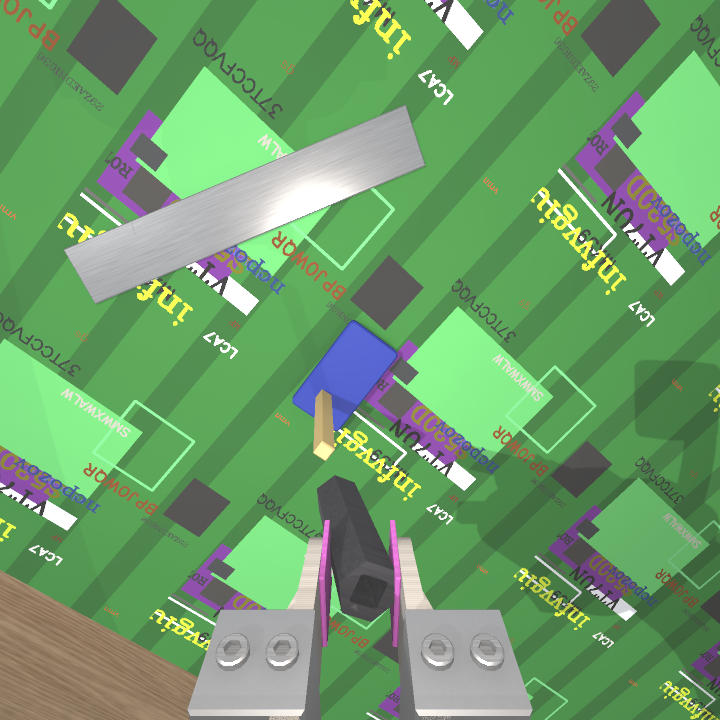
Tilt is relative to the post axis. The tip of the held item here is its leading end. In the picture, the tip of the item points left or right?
left

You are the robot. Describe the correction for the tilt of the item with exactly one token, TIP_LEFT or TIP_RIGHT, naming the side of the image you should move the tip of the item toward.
TIP_RIGHT

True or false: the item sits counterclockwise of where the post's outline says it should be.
True.

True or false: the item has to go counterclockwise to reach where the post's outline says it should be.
False.

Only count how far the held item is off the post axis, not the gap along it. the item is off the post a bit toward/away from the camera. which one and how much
away, 1.4 mm

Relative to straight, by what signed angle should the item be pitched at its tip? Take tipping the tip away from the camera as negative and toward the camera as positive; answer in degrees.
+8°

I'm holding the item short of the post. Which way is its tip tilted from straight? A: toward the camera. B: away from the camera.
B

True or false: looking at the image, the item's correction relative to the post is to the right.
False

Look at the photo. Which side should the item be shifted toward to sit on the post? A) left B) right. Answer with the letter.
A

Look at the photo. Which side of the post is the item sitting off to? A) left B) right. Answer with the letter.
B
